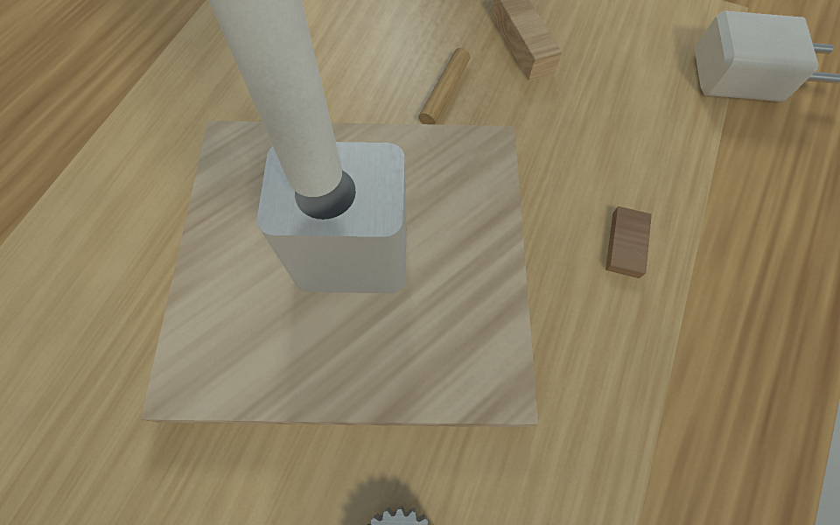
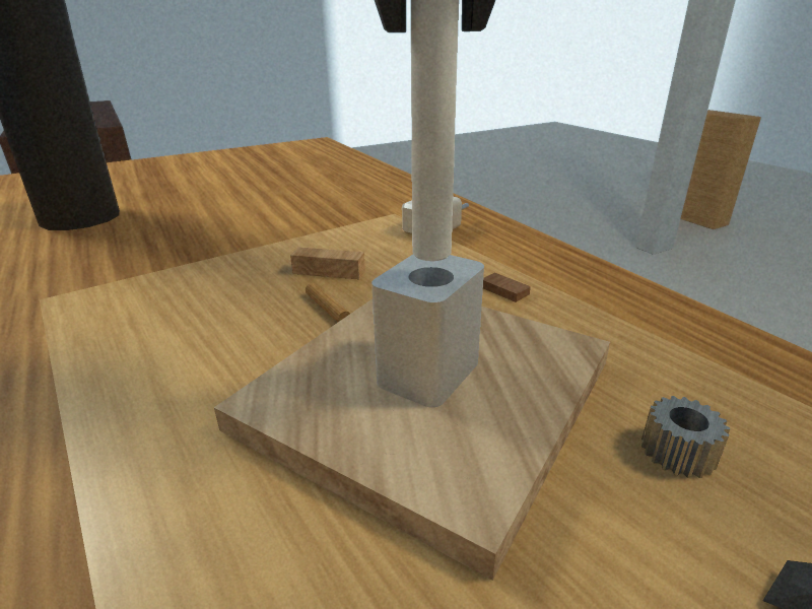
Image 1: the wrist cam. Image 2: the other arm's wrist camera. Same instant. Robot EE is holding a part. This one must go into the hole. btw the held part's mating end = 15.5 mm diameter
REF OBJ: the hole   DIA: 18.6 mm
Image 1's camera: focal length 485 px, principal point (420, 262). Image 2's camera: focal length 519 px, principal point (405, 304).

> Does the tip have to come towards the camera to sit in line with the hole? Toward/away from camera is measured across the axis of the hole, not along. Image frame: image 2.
no
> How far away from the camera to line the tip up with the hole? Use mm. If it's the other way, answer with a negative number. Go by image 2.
1.2
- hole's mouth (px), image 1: (325, 192)
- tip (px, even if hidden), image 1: (315, 175)
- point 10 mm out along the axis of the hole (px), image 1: (319, 174)
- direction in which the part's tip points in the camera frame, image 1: [-0.01, 0.39, 0.92]
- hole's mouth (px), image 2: (431, 276)
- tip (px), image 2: (431, 254)
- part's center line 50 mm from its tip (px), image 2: (433, 123)
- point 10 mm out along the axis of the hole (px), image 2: (431, 254)
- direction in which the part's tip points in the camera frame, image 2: [0.01, 0.88, 0.48]
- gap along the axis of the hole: 10.6 mm
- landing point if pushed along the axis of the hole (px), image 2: (431, 277)
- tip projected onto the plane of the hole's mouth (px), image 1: (322, 194)
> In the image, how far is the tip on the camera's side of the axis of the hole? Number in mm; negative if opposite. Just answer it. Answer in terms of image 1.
0.4
